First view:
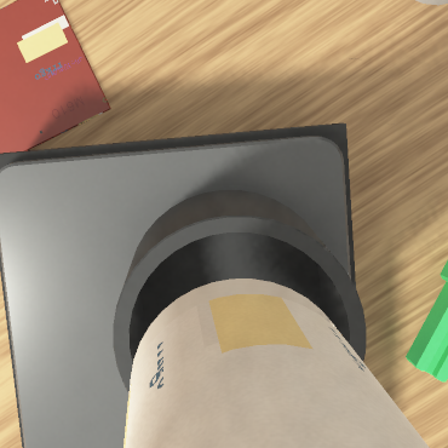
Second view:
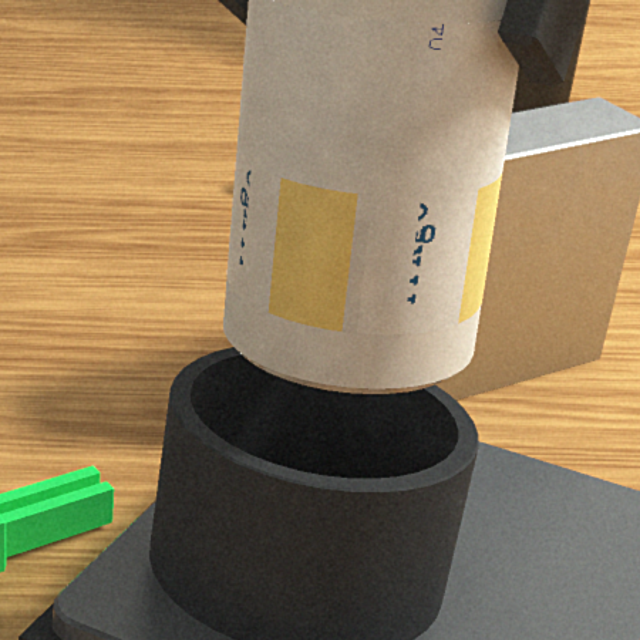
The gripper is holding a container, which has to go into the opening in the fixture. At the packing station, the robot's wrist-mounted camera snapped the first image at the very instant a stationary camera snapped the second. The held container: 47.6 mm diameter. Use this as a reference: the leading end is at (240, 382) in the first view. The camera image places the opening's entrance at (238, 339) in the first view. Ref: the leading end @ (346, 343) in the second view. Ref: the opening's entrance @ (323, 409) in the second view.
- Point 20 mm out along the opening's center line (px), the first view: (245, 378)
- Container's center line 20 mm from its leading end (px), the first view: (254, 431)
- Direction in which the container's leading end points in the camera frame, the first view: [0.00, -0.10, 0.99]
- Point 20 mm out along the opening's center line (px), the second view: (340, 315)
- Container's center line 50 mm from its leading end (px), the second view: (376, 87)
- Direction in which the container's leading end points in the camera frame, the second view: [-0.05, 0.91, 0.40]
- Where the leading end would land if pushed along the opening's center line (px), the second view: (335, 402)
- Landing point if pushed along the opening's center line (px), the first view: (236, 357)
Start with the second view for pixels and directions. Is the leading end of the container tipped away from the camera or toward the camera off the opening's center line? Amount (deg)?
0°
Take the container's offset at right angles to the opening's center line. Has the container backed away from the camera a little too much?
Yes
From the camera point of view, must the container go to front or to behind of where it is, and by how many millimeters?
To front, 4.0 mm
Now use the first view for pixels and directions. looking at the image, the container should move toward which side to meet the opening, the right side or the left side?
the right side
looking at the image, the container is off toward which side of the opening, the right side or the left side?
the left side
